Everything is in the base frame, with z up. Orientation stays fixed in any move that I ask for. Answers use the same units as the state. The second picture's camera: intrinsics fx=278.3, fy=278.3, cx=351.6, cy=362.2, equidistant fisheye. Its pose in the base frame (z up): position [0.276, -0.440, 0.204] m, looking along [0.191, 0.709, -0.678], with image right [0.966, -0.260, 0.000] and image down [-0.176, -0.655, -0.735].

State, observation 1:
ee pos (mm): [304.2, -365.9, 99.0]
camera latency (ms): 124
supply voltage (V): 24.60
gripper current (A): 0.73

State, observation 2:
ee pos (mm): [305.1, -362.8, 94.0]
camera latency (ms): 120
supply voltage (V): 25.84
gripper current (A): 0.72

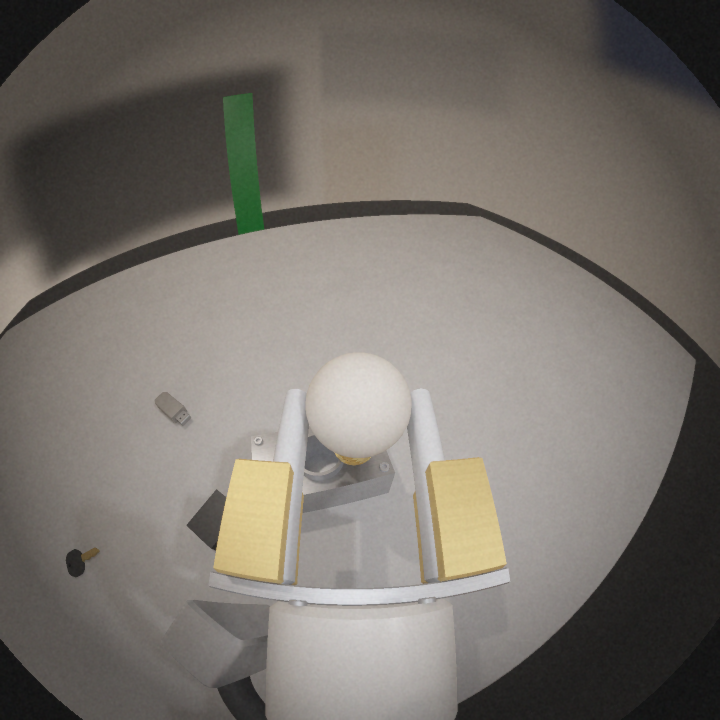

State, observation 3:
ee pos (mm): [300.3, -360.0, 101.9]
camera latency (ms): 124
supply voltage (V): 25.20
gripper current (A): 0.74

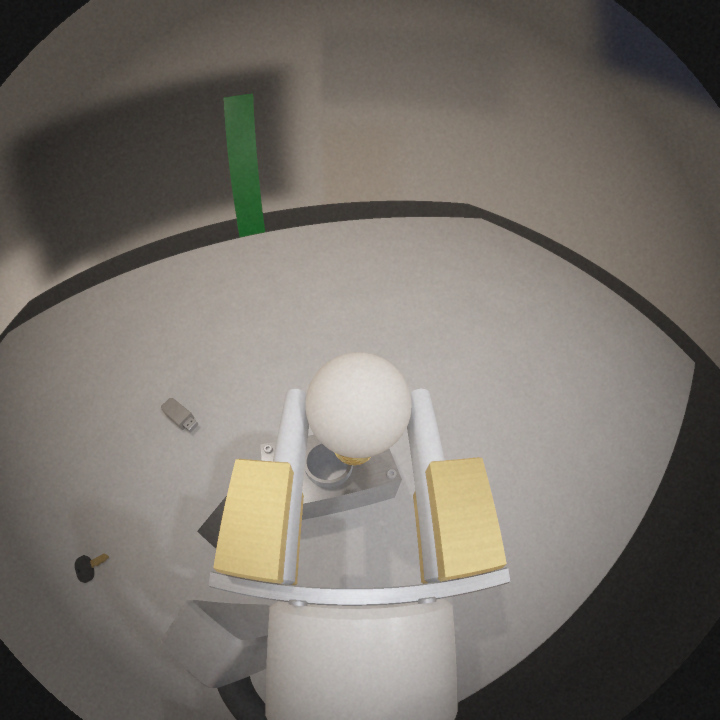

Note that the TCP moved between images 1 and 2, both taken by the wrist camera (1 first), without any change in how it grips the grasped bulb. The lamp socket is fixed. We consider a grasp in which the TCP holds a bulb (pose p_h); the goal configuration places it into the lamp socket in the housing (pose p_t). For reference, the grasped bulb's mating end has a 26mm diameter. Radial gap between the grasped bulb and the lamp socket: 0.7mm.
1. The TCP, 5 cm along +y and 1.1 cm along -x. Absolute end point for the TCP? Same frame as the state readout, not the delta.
[289.3, -310.0, 101.9]
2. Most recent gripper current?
0.74 A
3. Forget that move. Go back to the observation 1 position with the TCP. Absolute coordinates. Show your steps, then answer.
Now at [300.3, -360.0, 101.9]
Move by [3.9, -5.9, -2.9]
x: 300.3 + 3.9 = 304.2
y: -360.0 - 5.9 = -365.9
z: 101.9 - 2.9 = 99.0
Final answer: [304.2, -365.9, 99.0]
